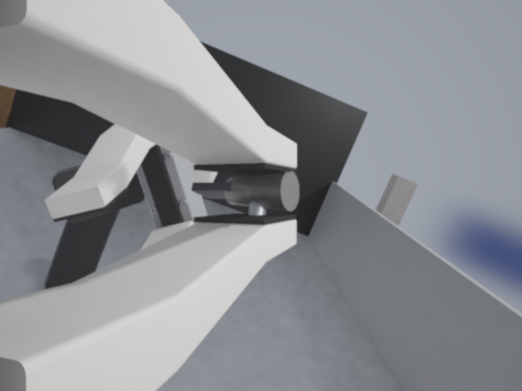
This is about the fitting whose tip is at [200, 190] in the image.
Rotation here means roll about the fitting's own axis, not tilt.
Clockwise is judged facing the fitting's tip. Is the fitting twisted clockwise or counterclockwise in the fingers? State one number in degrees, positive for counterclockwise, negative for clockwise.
16
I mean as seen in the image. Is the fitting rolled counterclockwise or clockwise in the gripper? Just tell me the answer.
clockwise
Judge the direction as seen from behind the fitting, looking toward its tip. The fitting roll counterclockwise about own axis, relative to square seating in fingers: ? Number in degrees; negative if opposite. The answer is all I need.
-16
